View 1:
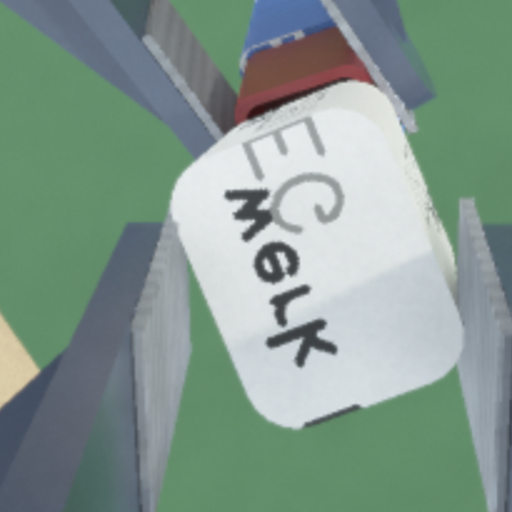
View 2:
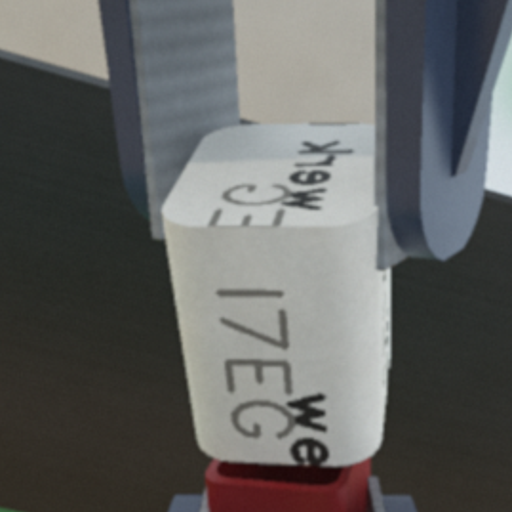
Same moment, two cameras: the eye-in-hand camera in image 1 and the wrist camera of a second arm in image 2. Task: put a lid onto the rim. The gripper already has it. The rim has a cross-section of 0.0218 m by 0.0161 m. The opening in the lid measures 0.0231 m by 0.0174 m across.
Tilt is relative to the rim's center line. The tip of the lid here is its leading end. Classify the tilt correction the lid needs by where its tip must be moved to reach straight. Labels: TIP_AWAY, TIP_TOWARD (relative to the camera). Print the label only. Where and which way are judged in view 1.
TIP_TOWARD

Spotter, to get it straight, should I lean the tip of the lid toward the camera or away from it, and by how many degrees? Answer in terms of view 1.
Toward the camera, 10°

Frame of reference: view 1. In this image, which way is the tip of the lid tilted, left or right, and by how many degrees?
Right, 4 degrees

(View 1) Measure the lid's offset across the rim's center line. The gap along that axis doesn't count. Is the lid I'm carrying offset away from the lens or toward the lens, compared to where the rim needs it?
It's offset away from the lens.

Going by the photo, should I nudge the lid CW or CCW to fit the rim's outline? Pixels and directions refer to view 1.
Nudge it 4° CW.

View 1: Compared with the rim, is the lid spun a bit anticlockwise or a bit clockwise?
anticlockwise

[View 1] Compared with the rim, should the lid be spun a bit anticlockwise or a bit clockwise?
clockwise

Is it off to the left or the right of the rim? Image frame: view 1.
right

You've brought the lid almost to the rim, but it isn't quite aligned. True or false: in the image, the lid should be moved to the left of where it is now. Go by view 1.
True

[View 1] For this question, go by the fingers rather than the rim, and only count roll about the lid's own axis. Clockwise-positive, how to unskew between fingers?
+23°
